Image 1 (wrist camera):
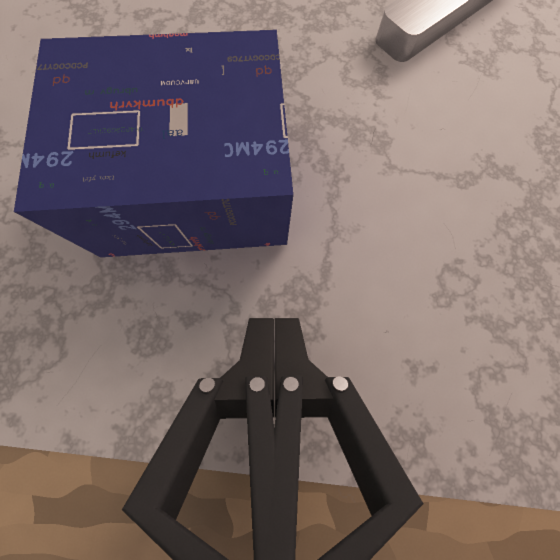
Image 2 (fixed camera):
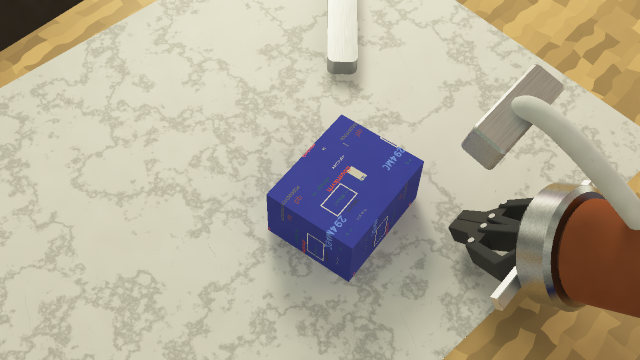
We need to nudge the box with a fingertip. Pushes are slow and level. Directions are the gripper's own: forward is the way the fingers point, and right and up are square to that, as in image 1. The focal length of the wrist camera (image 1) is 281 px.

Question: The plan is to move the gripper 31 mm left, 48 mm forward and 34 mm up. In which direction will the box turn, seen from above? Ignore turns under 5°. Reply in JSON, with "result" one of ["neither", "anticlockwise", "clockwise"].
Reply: {"result": "neither"}

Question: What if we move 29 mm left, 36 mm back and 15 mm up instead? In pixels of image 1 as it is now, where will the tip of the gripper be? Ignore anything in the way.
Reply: (165, 399)

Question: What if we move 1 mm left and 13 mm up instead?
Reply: (271, 307)
